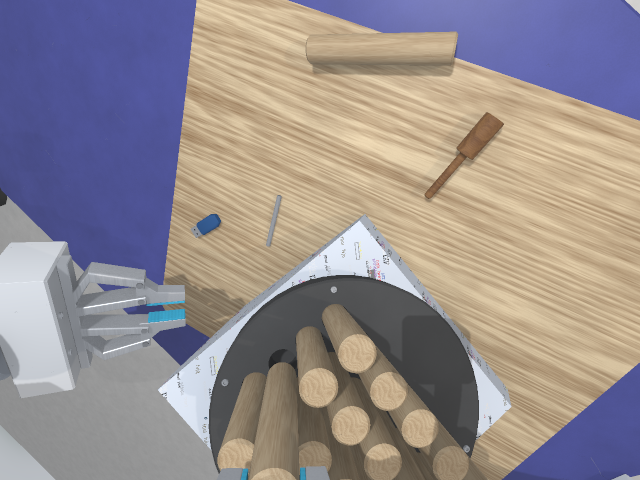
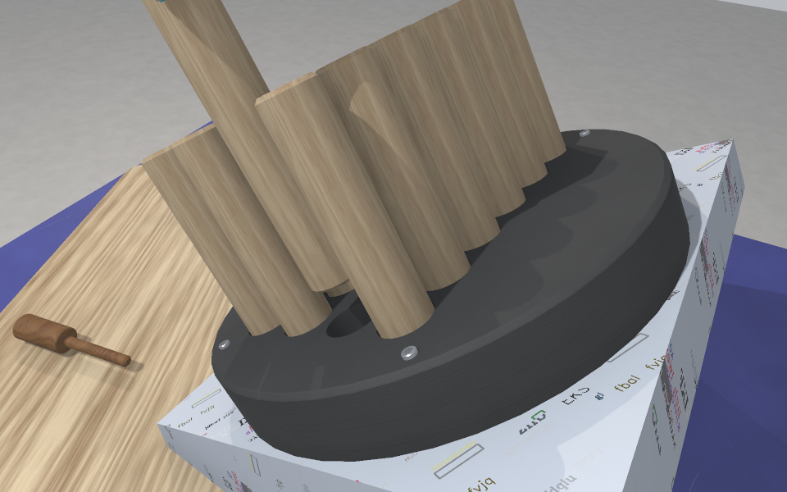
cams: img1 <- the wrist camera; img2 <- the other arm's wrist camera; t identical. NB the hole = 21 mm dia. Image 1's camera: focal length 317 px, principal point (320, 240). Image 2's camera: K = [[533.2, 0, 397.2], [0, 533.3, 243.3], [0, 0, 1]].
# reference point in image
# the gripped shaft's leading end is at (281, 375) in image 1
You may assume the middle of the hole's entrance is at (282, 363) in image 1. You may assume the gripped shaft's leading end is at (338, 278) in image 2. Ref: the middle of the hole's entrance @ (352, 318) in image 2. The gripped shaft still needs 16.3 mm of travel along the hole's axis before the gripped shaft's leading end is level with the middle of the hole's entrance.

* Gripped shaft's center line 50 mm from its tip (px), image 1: (279, 414)
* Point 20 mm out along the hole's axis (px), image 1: (282, 374)
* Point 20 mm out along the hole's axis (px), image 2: (326, 272)
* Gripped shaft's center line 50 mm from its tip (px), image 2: (265, 148)
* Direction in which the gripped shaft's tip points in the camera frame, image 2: [0.43, 0.84, 0.33]
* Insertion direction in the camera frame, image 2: [0.42, 0.85, 0.32]
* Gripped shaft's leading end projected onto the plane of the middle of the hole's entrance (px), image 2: (359, 315)
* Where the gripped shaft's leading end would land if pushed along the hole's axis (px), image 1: (282, 366)

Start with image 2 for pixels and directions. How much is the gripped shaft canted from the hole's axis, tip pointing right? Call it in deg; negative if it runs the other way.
0

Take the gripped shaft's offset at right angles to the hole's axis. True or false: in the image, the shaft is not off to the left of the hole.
True

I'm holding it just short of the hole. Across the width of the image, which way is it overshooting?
To the right.

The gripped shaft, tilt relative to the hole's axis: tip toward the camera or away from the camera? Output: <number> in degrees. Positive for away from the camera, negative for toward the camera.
0

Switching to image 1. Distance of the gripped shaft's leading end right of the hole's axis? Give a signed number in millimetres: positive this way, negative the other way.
0.0

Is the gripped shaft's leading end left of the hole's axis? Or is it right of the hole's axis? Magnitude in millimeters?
0.0 mm
